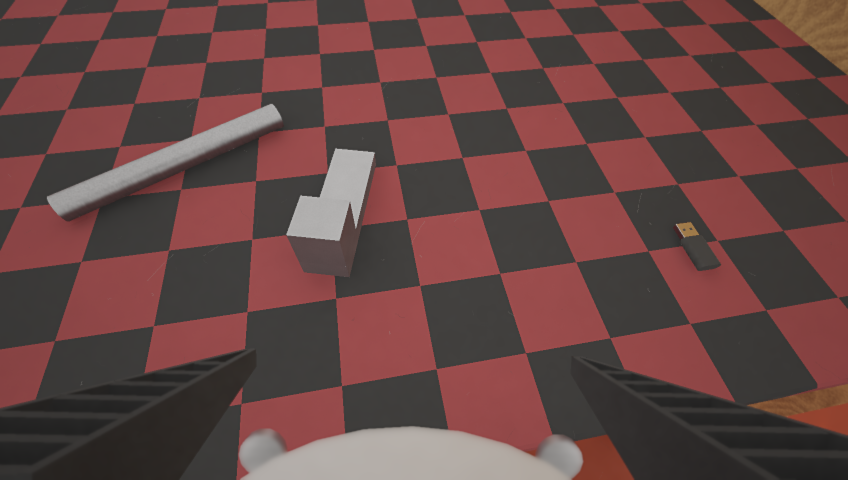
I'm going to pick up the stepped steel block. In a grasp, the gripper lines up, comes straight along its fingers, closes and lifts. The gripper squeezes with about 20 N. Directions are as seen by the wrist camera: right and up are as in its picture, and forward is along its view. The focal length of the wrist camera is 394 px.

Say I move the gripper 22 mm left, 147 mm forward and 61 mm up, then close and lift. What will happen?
A finger hits the stepped steel block on the way in.

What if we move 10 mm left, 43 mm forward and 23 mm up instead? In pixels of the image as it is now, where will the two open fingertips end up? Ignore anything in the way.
[276, 271] and [509, 277]

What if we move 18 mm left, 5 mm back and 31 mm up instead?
[190, 257] and [518, 266]

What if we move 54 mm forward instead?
[307, 321] and [526, 327]
